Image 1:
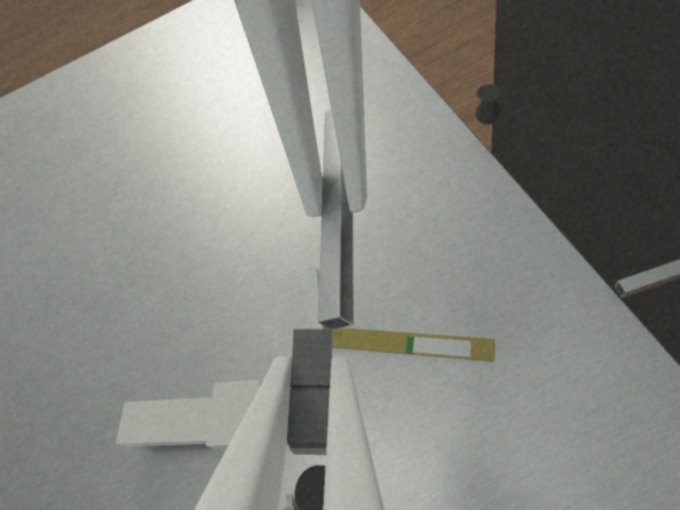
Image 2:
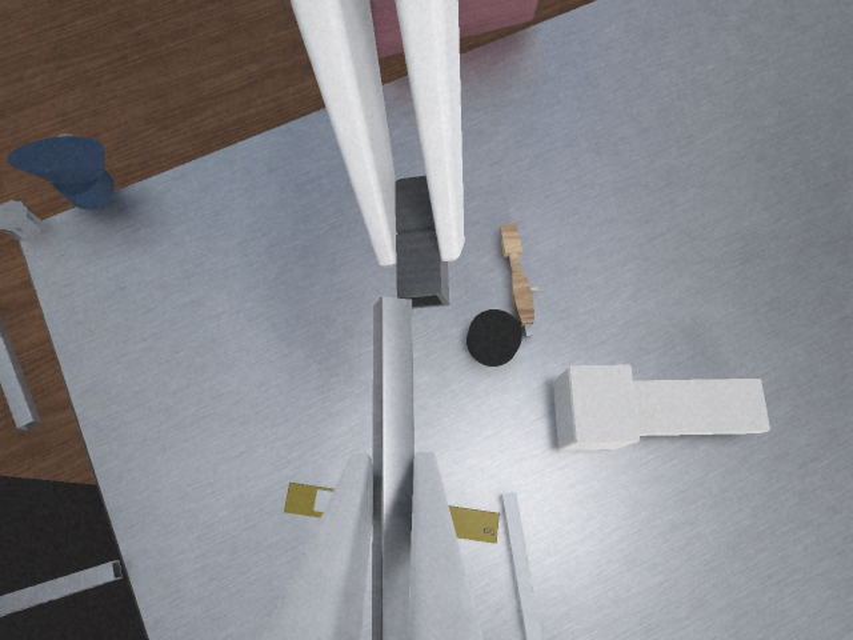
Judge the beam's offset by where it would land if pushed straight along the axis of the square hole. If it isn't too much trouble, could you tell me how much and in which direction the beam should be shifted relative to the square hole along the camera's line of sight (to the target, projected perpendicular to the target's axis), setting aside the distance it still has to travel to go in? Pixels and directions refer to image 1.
8 mm away from the camera

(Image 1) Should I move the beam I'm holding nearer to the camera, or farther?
I should move it farther.

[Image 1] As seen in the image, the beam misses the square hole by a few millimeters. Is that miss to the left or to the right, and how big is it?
To the right, 8 mm

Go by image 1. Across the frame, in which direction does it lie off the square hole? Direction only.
right

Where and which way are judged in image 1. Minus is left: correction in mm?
-8 mm

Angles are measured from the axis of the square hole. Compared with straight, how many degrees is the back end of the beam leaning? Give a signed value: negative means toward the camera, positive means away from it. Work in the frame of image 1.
-2°

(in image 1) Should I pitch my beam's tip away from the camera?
No.
